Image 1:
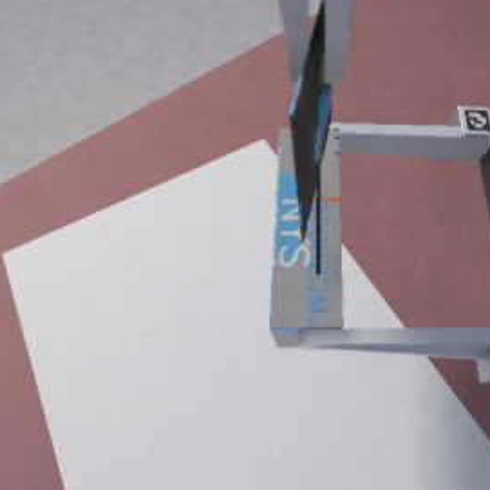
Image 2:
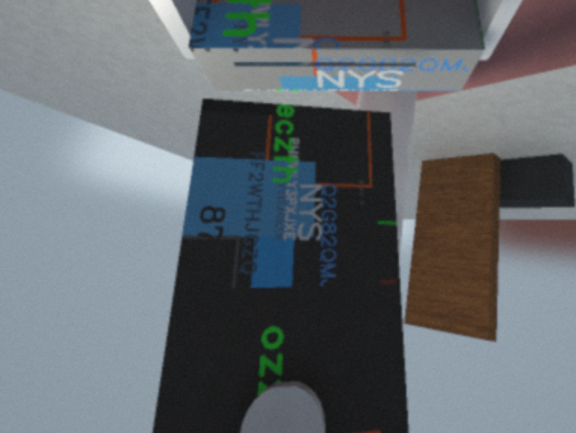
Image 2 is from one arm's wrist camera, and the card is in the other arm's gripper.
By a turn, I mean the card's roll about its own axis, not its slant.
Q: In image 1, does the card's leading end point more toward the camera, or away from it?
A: away
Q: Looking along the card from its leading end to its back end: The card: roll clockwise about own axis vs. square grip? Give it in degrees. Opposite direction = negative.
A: -11.9
